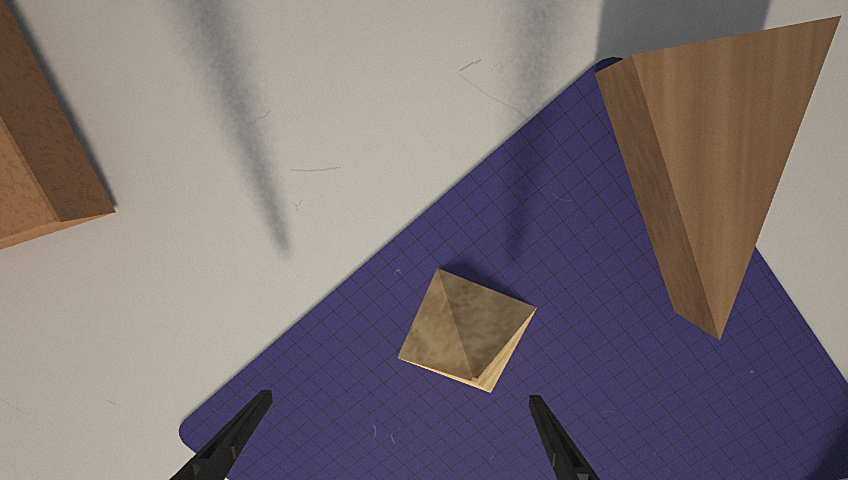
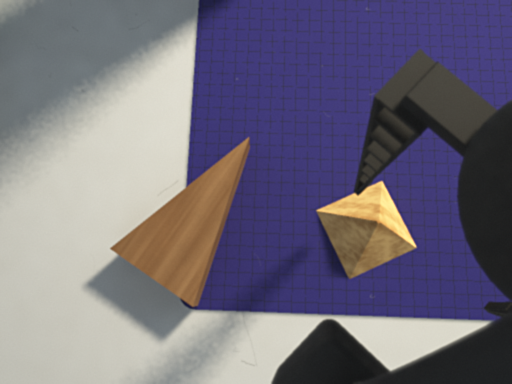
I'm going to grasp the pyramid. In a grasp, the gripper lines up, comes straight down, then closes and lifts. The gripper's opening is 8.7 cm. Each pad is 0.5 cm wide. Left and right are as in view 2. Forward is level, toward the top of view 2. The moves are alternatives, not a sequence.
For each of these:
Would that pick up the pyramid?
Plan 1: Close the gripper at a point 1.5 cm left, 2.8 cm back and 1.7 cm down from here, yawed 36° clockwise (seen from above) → No
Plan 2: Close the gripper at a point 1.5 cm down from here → No
